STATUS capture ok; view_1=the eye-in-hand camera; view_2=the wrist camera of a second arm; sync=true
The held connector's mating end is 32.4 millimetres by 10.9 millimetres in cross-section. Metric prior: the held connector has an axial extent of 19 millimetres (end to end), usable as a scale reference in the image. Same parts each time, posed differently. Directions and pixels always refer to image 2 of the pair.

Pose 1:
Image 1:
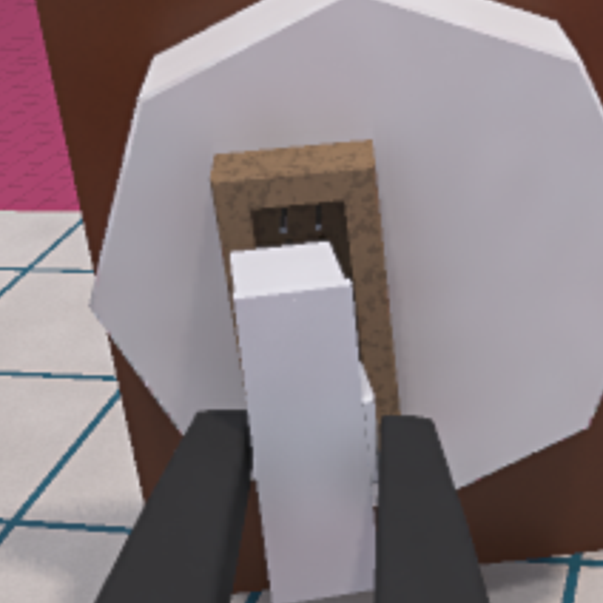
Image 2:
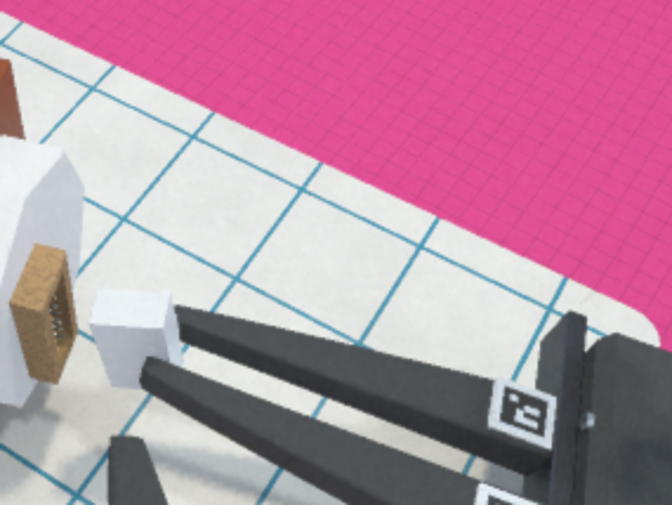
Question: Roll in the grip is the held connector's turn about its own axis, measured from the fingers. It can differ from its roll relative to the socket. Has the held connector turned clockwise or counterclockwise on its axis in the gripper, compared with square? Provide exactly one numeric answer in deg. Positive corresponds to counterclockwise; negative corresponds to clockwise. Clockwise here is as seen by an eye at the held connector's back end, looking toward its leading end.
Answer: 7

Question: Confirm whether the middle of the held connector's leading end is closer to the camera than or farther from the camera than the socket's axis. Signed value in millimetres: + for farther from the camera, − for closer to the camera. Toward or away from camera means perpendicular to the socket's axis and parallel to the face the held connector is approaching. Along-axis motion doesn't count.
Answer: -0.9
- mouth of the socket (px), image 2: (62, 322)
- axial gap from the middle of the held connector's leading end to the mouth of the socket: 12.9 mm

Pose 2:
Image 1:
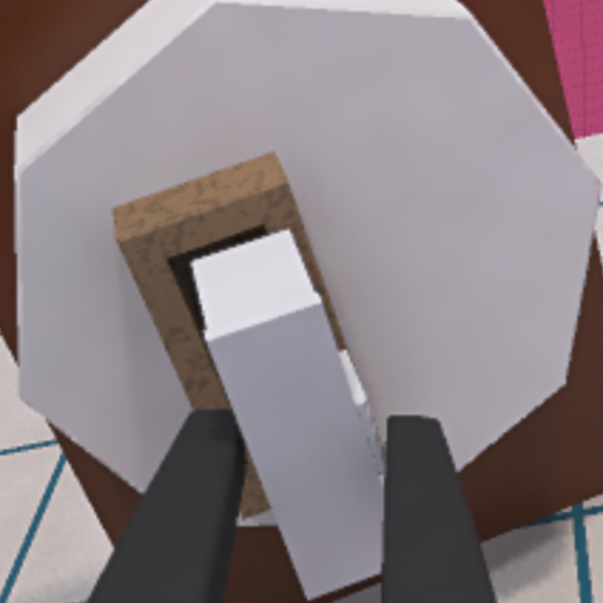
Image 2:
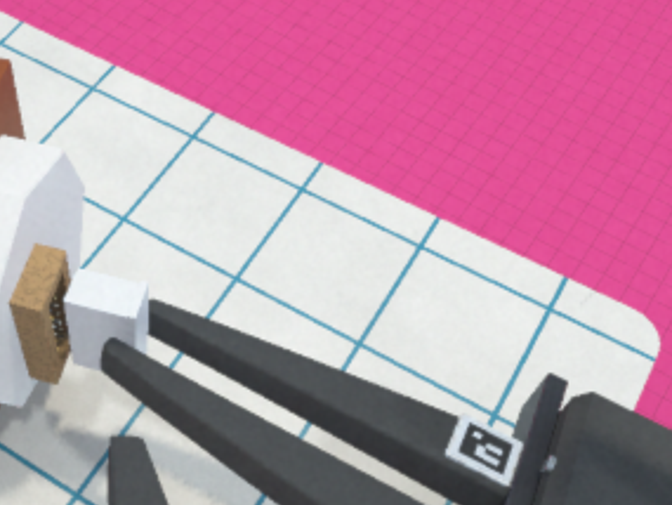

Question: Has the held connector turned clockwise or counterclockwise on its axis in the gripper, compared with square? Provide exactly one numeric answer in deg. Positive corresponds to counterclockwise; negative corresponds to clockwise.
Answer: 17

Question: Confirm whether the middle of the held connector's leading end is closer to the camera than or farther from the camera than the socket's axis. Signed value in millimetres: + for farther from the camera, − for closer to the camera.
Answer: 0.8
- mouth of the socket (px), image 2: (62, 322)
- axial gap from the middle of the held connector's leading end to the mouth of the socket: 3.0 mm

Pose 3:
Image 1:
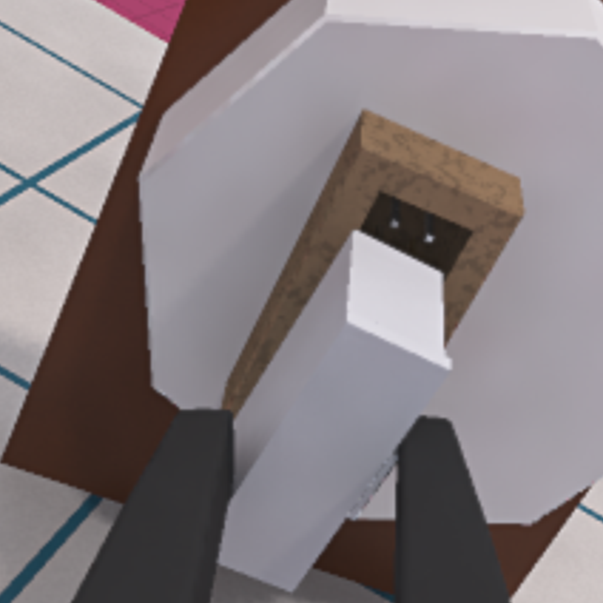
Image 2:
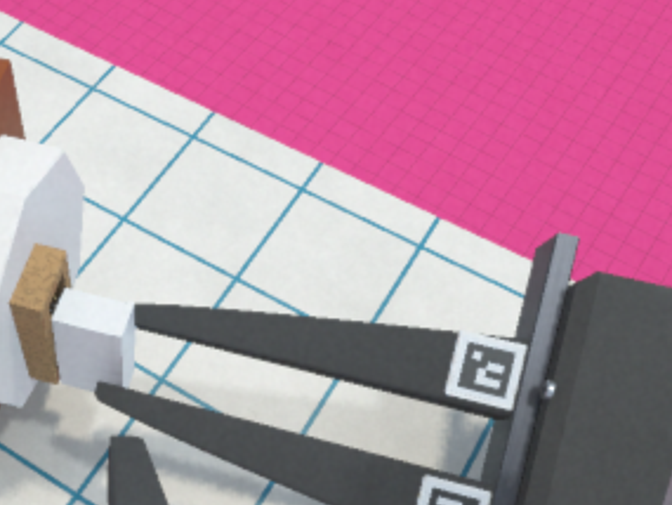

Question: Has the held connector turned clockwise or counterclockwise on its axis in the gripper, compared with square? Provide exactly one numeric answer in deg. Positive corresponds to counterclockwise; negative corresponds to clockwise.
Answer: -27

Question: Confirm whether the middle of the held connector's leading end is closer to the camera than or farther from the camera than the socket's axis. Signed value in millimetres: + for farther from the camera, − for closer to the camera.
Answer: 3.9
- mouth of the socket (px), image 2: (62, 322)
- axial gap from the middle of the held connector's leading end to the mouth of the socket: 0.2 mm

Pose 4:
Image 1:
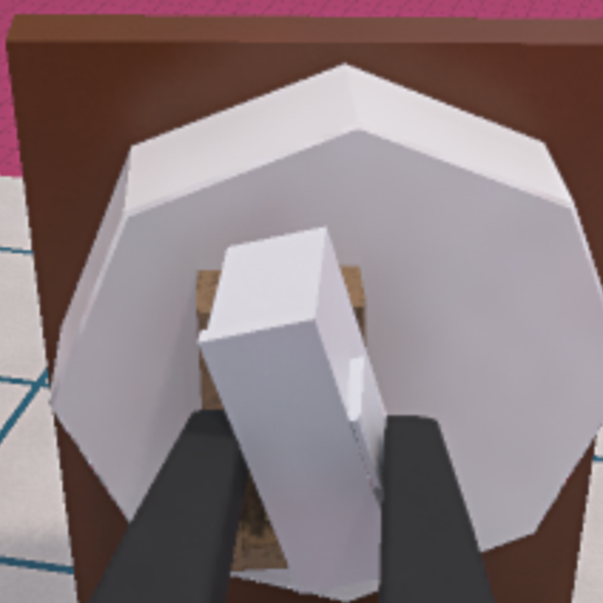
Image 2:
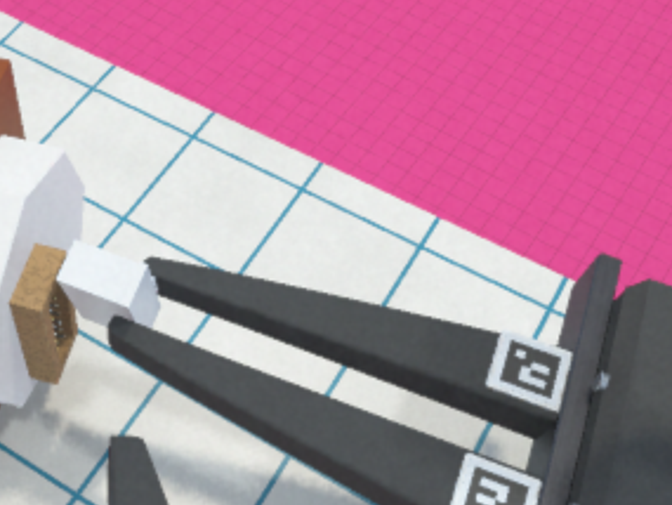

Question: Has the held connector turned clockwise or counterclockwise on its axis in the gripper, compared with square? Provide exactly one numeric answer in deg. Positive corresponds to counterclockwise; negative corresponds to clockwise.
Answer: 16

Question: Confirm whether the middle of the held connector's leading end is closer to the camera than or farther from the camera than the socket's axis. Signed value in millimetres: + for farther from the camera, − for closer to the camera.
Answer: -12.3
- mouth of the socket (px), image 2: (62, 322)
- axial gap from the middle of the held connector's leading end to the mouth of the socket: 4.7 mm

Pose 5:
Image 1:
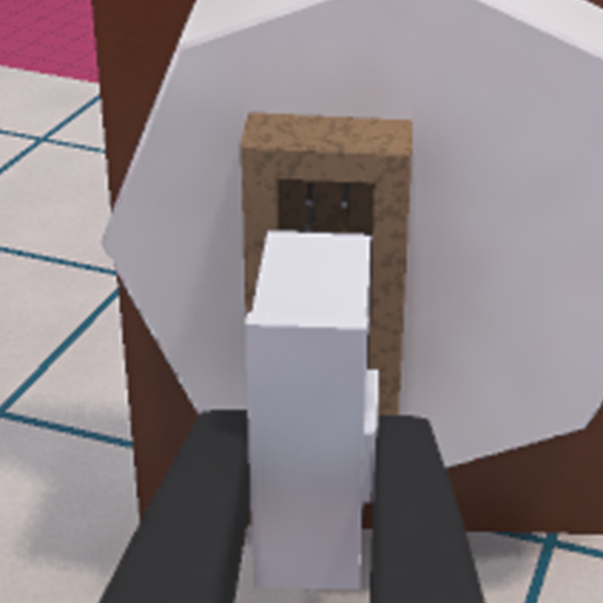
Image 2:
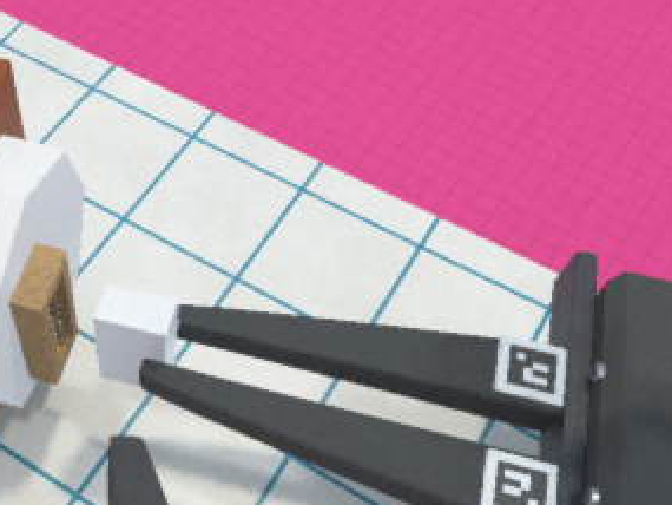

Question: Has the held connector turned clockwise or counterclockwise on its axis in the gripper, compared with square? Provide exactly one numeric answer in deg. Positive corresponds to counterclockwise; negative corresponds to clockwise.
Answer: 0

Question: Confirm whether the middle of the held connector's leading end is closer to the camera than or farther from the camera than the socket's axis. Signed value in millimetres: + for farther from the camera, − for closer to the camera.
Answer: 0.0
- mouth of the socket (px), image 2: (62, 322)
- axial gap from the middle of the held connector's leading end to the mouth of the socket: 11.7 mm

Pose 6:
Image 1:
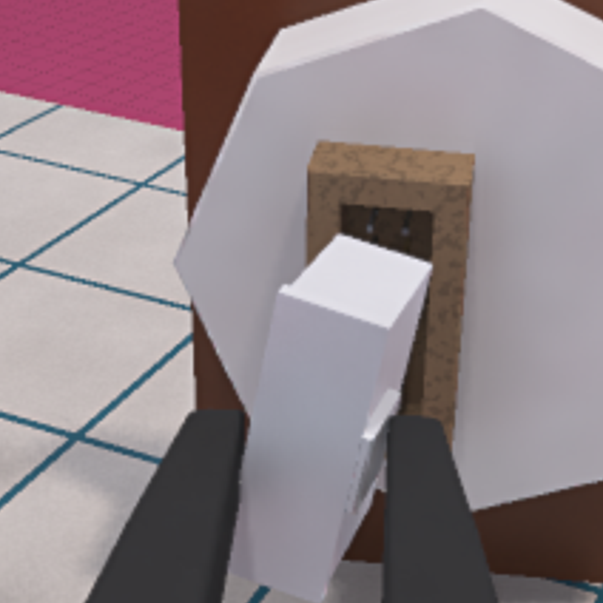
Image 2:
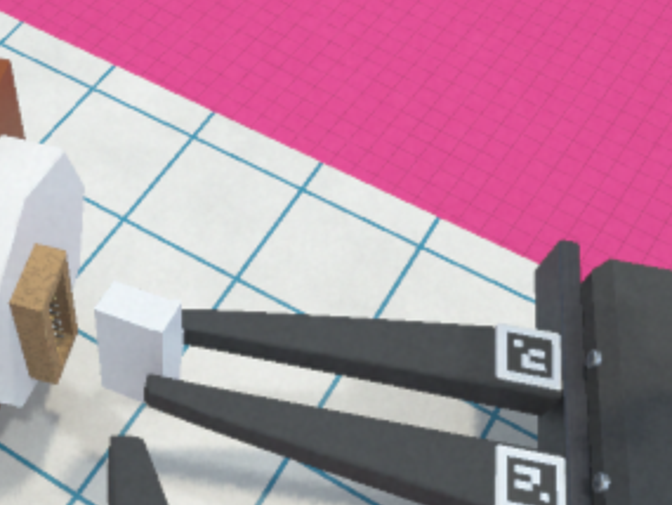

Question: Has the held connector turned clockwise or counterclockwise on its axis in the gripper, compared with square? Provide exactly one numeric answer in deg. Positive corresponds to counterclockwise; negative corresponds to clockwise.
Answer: -11

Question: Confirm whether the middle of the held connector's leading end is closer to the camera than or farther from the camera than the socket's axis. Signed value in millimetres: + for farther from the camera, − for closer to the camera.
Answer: -2.0
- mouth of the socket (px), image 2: (62, 322)
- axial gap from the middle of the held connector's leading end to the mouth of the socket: 13.6 mm
